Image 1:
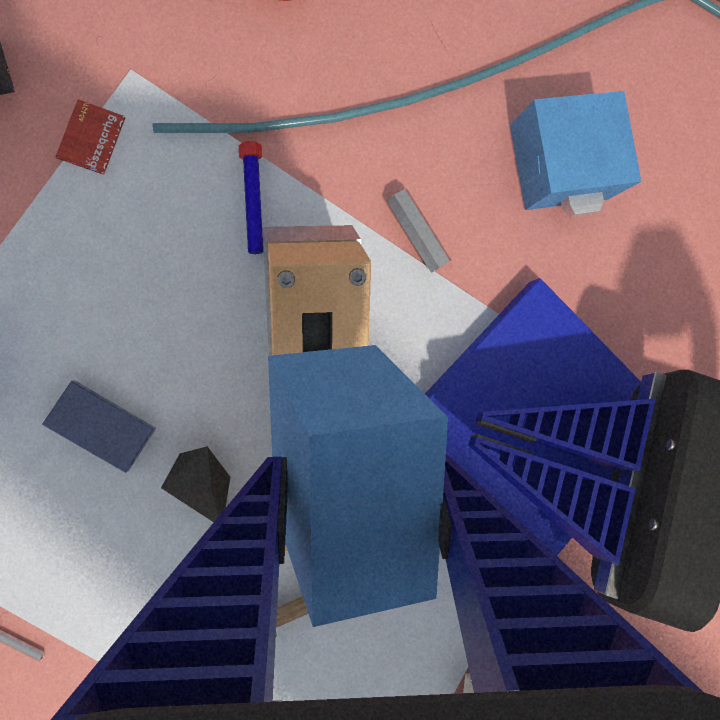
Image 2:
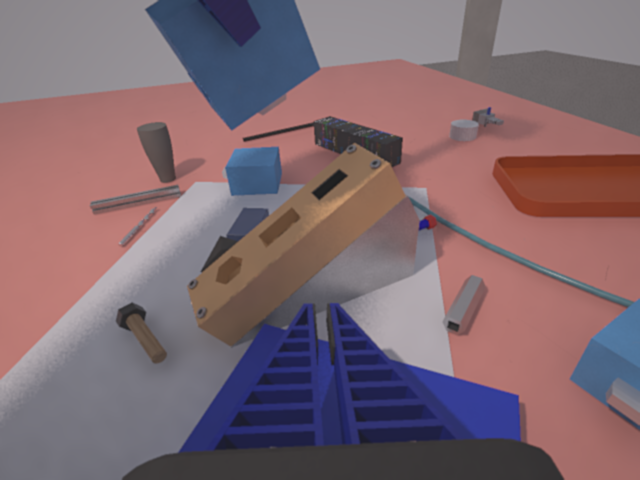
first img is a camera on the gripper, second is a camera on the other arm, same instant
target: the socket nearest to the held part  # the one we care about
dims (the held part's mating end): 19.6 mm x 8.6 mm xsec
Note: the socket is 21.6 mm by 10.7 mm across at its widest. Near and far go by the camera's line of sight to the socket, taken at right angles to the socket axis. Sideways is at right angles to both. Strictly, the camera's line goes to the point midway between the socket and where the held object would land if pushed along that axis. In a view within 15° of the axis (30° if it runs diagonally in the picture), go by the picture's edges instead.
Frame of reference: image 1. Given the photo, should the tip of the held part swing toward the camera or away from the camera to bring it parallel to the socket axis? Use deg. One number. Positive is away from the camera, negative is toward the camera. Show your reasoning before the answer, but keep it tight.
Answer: Tip at (316, 415)
50 mm back along its center line: (366, 503)
If it were straight, that would be at (337, 523)
The difference has a component of 10.0 px toward the camera
At about 3.18 px/mm, that's 10.0 / 3.18 = 3.1 mm
Its back end leans asin(3.1 / 50) = 4° that way, so its tip points away from the camera
Final answer: -4
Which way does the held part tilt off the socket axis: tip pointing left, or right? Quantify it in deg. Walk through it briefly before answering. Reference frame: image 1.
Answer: Tip at (316, 415)
50 mm back along its center line: (366, 503)
If it were straight, that would be at (337, 523)
The difference has a component of 32.3 px right
At about 4.1 px/mm, that's 32.3 / 4.1 = 7.9 mm
Its back end leans asin(7.9 / 50) = 9° that way, so its tip points left
Final answer: left, 9°
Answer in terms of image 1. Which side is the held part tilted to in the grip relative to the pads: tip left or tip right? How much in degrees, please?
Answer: left, 14°
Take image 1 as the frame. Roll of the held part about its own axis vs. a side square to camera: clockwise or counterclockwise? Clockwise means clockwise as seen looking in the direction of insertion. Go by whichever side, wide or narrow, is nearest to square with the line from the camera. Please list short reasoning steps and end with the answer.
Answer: Across its tip, its midline runs from (306, 416) to (326, 414)
Square to the camera, that would run from (307, 420) to (325, 410)
So it's rolled about 26° clockwise
Final answer: clockwise
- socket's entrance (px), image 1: (317, 339)
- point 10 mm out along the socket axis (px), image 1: (320, 350)
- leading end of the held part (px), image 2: (272, 105)
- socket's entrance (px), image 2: (329, 184)
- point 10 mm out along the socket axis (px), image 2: (321, 172)
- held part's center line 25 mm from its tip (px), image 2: (248, 60)
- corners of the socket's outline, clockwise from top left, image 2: (311, 192), (338, 169), (347, 175), (319, 199)
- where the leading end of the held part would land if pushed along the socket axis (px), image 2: (324, 180)
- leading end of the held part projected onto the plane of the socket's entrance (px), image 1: (301, 340)
